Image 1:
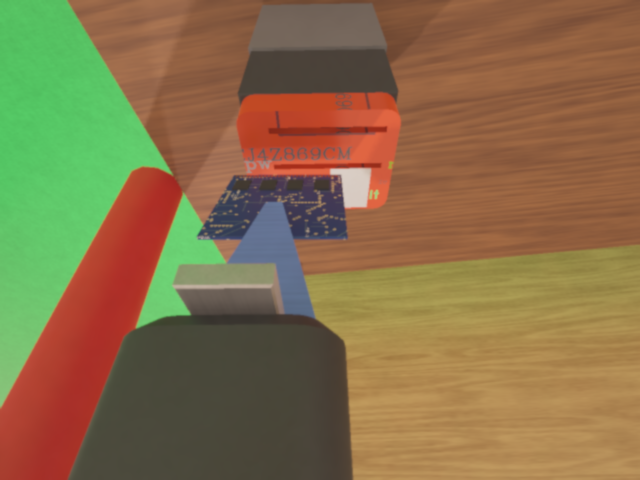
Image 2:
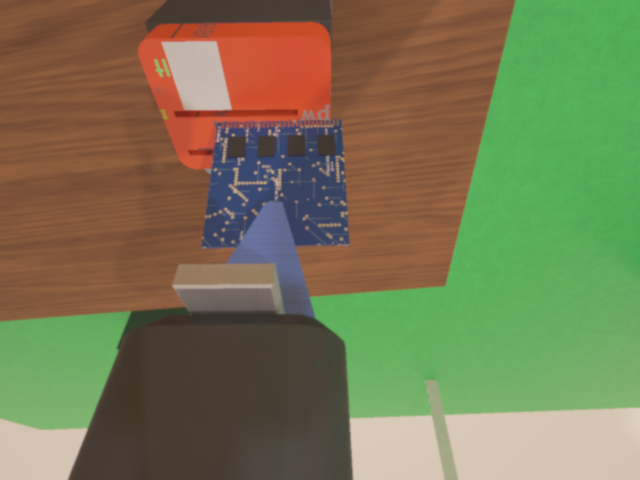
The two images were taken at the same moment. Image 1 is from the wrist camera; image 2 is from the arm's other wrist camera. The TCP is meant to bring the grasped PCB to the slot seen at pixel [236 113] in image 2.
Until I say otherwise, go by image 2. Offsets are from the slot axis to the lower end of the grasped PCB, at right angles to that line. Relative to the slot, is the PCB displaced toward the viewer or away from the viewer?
Toward the viewer

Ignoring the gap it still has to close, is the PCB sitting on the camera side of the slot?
Yes

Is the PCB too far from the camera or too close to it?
Too close to the camera, by 7.8 mm.

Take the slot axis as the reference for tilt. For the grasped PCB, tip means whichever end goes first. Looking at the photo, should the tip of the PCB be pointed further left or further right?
It should be pointed further right.

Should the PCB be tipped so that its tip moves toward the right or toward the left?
Its tip should move toward the right.

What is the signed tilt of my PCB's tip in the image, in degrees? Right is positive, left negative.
-7°

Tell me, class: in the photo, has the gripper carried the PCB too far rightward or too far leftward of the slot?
It has carried it too far rightward.

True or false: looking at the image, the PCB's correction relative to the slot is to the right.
False

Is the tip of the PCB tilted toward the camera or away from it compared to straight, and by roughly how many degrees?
Toward the camera, 16°

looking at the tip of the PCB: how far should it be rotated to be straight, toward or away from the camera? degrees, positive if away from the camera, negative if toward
+16°
